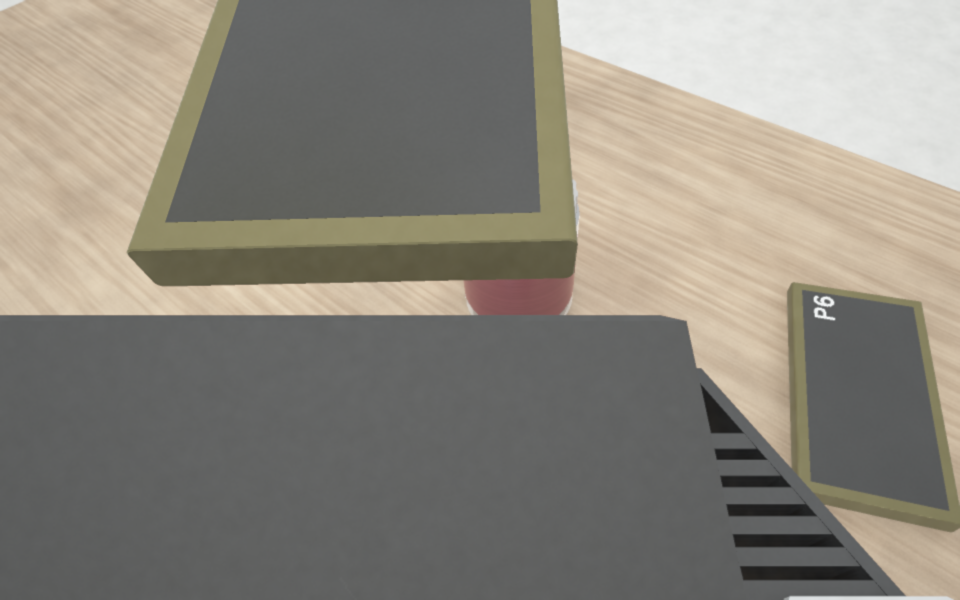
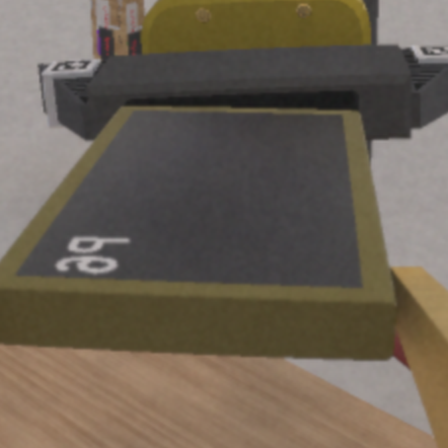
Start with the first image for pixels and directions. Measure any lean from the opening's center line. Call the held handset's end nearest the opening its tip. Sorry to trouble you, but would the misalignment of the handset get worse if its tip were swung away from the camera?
Yes
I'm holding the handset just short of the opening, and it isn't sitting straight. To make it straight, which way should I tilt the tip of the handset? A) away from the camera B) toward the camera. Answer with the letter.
B
